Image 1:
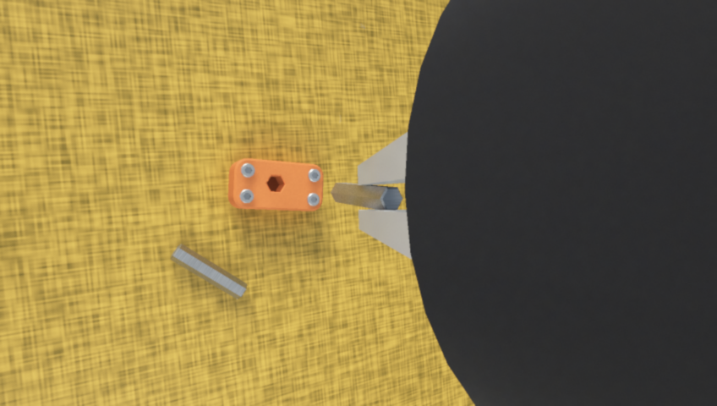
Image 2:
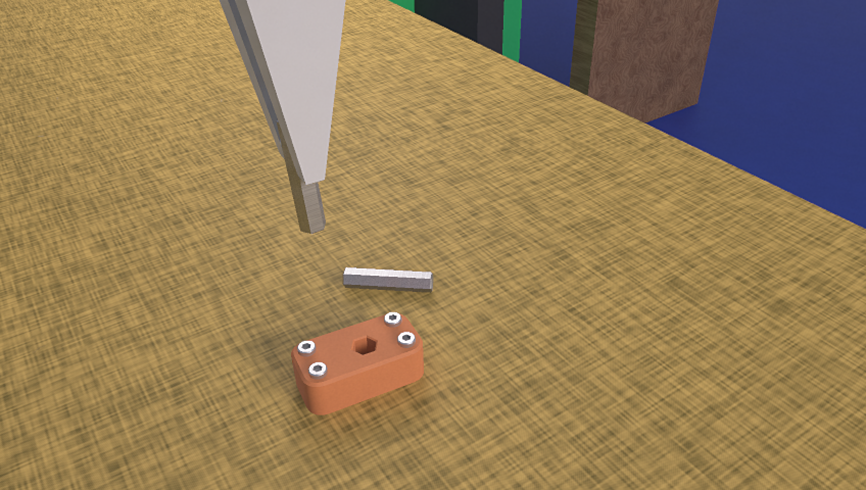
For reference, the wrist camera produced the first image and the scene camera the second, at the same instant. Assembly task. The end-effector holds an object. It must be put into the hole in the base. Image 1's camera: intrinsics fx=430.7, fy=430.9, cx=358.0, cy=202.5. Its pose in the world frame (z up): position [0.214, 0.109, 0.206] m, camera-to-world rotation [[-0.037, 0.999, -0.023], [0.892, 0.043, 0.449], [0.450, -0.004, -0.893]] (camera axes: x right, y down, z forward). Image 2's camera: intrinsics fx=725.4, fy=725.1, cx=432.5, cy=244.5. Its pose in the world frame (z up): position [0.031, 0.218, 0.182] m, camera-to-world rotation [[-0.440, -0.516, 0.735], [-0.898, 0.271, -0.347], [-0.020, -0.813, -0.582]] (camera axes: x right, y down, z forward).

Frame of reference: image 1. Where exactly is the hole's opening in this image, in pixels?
(276, 183)
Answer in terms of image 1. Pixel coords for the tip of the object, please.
(339, 192)
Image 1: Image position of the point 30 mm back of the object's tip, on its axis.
(383, 197)
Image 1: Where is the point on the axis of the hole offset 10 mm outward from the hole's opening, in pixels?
(282, 182)
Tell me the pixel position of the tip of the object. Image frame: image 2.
(313, 227)
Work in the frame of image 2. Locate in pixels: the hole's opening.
(364, 345)
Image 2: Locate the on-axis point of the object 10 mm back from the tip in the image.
(307, 198)
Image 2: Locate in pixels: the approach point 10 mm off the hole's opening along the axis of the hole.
(362, 322)
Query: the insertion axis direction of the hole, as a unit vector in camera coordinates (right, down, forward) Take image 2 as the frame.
[0.02, 0.81, 0.58]
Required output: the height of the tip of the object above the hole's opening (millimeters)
48 mm
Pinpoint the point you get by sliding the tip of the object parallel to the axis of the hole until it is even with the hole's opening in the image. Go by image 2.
(330, 346)
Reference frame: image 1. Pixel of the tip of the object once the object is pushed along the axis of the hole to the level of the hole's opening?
(297, 195)
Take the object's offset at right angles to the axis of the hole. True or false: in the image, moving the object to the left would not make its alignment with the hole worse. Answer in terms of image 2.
False
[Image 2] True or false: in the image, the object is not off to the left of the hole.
False
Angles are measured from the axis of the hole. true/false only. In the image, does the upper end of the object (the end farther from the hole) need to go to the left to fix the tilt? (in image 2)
false
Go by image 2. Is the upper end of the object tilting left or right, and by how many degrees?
Left, 3 degrees
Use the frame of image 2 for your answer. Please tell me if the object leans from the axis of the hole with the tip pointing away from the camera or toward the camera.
Toward
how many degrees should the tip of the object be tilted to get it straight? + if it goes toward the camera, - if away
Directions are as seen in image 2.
-4°
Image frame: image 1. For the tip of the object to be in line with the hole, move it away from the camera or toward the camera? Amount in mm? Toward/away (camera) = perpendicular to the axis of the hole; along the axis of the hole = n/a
Toward, 10 mm
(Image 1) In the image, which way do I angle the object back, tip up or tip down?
Tip down
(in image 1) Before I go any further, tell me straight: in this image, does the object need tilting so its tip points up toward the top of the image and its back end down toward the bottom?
No
